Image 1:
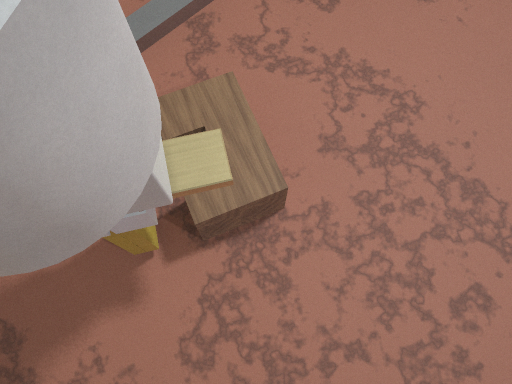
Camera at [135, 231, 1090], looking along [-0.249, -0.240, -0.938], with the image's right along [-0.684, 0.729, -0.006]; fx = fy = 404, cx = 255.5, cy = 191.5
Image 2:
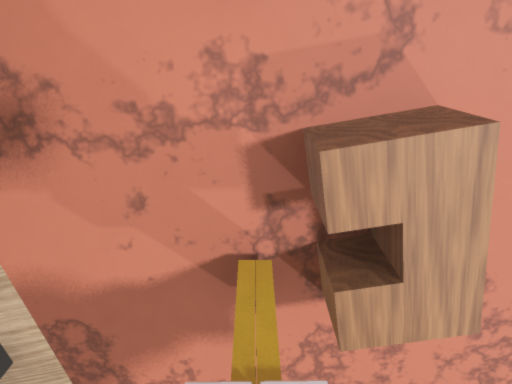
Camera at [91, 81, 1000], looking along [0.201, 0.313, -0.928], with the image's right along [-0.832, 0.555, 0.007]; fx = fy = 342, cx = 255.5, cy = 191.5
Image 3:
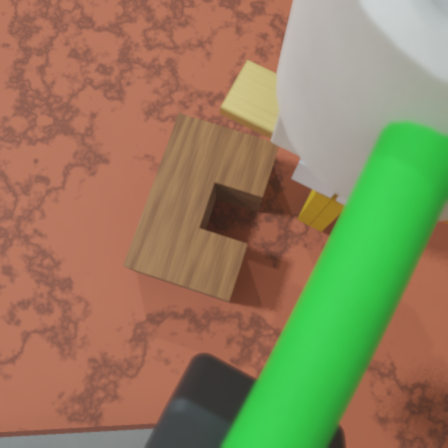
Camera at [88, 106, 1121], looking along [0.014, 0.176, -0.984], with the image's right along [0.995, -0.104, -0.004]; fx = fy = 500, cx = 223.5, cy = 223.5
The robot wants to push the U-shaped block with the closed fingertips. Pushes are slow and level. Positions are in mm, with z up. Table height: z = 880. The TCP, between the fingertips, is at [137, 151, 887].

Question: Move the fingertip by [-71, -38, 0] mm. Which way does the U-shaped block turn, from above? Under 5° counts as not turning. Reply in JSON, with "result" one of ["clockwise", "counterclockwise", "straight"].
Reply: {"result": "clockwise"}

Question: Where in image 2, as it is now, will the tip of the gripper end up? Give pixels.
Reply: [373, 98]

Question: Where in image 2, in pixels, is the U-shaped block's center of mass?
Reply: [395, 227]

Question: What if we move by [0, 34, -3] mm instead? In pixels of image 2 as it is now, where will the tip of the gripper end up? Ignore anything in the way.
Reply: [297, 330]

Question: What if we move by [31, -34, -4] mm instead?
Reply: [142, 253]

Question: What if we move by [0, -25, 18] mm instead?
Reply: [212, 263]

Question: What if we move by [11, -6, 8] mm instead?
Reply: [222, 298]

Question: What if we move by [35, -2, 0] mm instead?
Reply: [182, 317]

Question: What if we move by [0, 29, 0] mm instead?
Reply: [293, 329]
